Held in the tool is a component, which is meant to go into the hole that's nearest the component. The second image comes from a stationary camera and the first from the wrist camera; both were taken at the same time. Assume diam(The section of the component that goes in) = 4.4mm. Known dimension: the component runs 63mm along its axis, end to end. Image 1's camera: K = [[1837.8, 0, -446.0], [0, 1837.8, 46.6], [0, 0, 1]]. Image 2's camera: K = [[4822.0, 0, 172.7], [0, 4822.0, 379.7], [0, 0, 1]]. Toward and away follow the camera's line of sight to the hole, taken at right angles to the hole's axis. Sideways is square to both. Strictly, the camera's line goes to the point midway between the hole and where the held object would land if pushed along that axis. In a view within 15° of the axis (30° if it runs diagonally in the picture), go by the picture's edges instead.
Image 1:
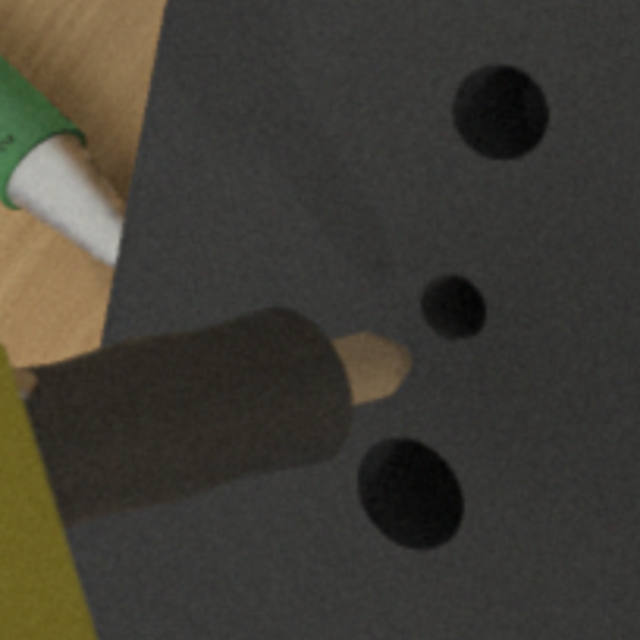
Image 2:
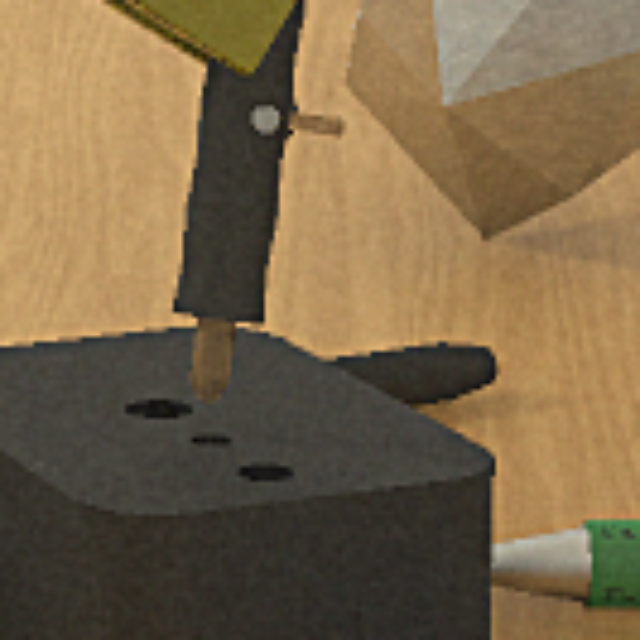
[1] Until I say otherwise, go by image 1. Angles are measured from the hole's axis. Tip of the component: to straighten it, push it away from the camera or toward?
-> Away
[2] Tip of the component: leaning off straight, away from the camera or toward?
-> Toward
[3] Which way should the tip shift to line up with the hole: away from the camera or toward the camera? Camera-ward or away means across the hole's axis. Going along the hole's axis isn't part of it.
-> toward
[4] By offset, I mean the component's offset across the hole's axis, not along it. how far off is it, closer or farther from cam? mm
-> farther, 3.0 mm
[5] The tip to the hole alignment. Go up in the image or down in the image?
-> up
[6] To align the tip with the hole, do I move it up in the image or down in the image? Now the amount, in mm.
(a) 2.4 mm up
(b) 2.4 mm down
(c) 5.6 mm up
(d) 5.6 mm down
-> a
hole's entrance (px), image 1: (453, 307)
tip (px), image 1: (397, 358)
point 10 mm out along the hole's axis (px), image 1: (371, 327)
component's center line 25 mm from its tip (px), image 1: (103, 431)
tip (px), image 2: (206, 400)
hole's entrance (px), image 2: (211, 440)
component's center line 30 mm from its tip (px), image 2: (241, 139)
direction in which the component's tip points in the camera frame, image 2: [-0.13, 0.99, 0.06]
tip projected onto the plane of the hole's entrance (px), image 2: (206, 431)
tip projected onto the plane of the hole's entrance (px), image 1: (426, 351)
